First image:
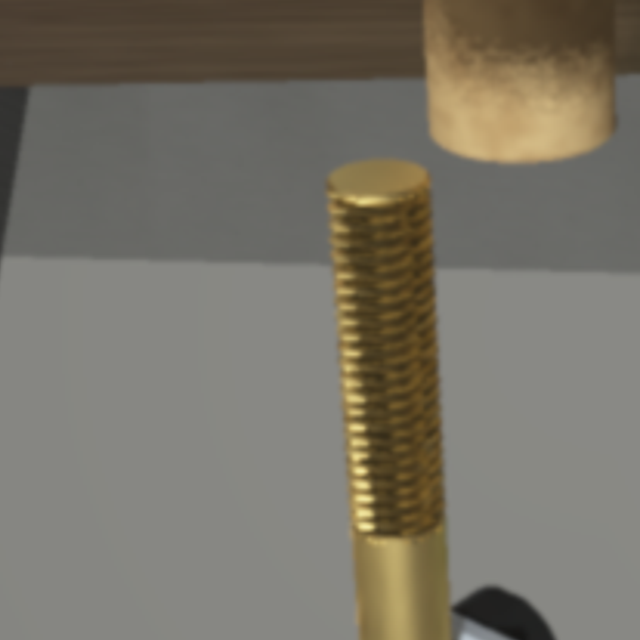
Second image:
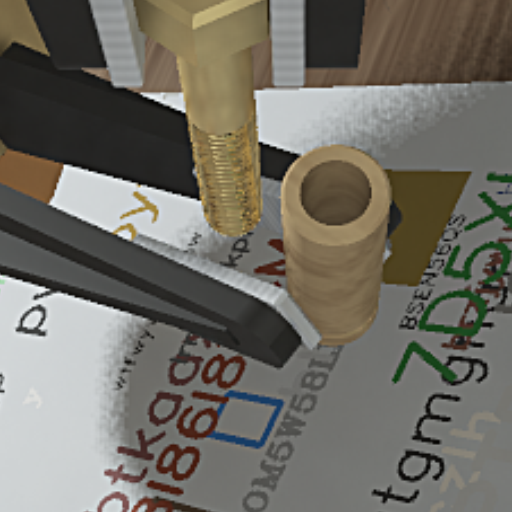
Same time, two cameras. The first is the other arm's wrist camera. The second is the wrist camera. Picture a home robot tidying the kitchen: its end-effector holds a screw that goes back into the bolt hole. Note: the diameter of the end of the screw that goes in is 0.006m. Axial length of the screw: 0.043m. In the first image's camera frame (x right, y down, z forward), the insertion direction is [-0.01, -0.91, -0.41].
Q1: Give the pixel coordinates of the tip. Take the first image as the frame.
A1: [378, 176]
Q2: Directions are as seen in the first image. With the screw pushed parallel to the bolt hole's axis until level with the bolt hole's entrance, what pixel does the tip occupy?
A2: [378, 172]
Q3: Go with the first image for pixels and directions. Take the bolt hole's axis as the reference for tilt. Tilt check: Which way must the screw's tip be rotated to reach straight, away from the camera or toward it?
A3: The tip must be rotated 2° away from the camera.
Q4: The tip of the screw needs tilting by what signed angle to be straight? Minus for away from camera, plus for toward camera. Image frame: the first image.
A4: -2°
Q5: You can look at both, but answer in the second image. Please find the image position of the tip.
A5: [233, 210]
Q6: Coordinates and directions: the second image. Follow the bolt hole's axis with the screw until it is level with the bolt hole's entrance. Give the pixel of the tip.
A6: [233, 211]
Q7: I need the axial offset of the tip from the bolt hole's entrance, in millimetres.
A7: 0.2 mm
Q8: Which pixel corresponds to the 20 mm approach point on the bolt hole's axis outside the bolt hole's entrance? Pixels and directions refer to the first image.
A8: [530, 434]
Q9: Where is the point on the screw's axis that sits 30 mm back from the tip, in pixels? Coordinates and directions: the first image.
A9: [404, 622]
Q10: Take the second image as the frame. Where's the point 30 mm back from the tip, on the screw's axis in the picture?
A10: [213, 53]
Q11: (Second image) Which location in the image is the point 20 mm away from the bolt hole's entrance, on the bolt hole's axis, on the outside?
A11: [337, 89]
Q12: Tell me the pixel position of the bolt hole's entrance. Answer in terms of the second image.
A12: [335, 192]
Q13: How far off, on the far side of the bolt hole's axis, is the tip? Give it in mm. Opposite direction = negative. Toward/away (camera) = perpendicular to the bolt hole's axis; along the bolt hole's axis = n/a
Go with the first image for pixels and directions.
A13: -6.0
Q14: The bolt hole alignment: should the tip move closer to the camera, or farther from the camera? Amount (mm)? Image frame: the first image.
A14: Farther, 6.0 mm
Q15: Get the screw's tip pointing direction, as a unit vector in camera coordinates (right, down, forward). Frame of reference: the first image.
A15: [0.00, -0.90, -0.44]
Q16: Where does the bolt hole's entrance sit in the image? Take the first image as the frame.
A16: [523, 134]
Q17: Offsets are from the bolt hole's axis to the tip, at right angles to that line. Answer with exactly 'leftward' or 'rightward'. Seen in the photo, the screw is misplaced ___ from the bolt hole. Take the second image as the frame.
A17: leftward
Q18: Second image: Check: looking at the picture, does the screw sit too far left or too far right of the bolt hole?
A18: Too far left
